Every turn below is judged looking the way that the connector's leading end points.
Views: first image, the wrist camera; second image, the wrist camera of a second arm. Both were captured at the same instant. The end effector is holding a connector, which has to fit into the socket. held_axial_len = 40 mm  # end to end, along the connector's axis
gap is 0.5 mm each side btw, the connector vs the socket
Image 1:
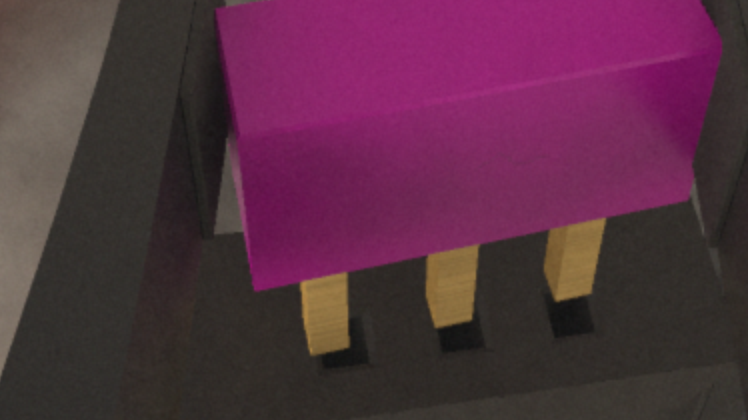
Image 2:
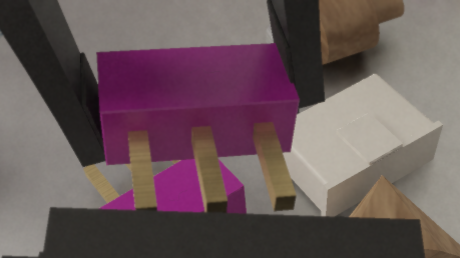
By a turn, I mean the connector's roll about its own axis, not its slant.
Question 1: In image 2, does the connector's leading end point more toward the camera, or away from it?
Toward
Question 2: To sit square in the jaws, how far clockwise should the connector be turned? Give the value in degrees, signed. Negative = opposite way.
15
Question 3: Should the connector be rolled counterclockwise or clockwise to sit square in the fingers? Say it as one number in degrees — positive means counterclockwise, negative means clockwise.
-15
